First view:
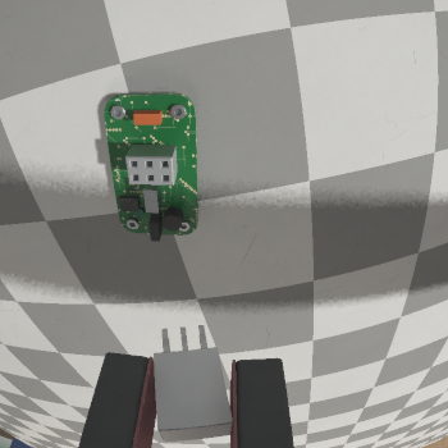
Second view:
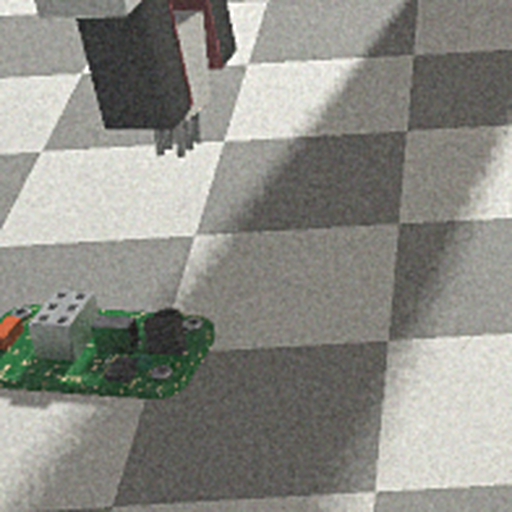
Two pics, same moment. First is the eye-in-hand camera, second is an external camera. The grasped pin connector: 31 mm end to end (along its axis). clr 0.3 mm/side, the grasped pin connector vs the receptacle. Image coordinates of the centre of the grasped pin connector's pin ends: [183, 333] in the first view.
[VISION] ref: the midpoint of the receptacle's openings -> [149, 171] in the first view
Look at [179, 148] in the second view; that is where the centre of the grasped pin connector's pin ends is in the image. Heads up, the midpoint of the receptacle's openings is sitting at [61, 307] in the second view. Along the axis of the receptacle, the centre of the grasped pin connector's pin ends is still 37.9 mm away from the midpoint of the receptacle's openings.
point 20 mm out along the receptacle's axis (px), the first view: [136, 206]
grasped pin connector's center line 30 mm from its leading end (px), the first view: [196, 430]
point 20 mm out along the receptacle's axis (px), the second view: [44, 236]
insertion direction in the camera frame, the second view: [0.05, 0.86, 0.51]
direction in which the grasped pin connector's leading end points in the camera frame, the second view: [0.01, 0.93, 0.36]
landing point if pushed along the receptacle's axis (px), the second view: [205, 285]
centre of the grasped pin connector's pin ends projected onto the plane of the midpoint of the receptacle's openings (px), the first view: [192, 248]

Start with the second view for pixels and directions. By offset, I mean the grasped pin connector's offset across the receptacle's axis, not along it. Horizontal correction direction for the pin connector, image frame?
left

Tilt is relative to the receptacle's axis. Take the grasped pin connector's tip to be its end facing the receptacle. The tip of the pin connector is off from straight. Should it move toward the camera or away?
away

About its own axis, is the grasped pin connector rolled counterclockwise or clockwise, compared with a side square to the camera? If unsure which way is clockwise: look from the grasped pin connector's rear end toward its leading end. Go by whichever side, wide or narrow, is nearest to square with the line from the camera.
clockwise
